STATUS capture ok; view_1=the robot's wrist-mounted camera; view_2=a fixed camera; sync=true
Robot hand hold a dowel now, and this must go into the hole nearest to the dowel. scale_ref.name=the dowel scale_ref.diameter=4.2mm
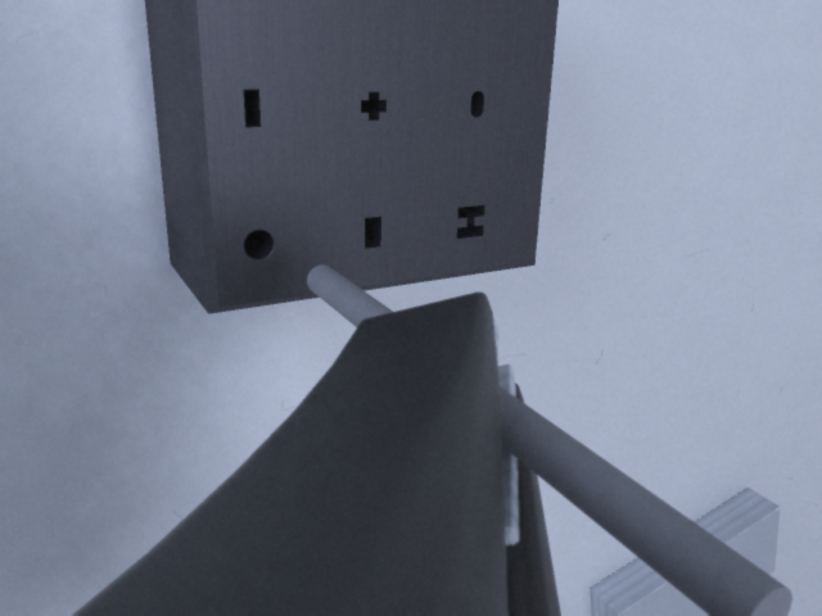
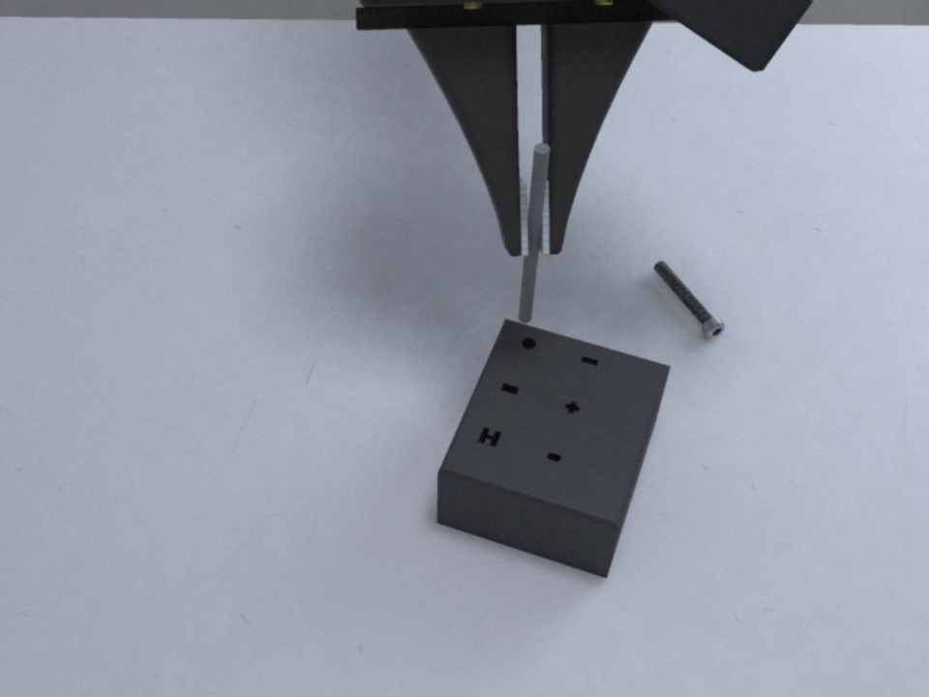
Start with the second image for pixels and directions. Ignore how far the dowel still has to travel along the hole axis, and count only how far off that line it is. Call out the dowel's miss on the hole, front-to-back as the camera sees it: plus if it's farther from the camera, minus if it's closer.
-3.3 mm

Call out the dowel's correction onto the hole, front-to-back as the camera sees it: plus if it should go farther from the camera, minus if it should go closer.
+3.3 mm

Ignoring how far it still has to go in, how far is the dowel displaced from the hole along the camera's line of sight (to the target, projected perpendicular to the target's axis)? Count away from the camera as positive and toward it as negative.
-3.3 mm

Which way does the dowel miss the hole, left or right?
left
